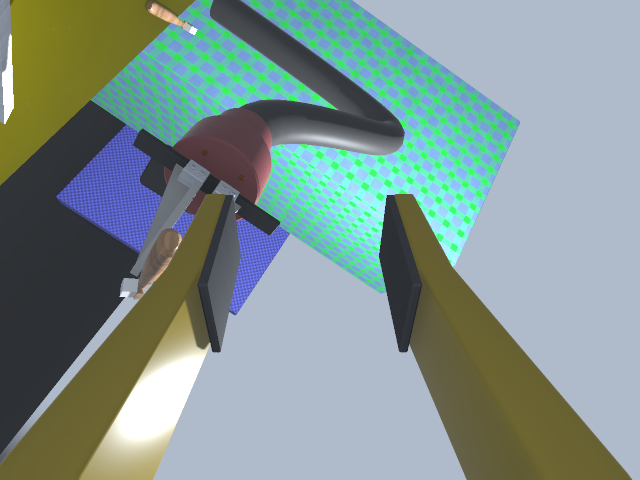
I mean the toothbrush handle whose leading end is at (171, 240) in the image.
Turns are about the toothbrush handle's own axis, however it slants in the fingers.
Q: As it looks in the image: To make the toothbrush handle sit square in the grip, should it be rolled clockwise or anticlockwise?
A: clockwise
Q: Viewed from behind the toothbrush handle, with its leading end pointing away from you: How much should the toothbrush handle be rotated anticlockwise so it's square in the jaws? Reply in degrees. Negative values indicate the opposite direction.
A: +27
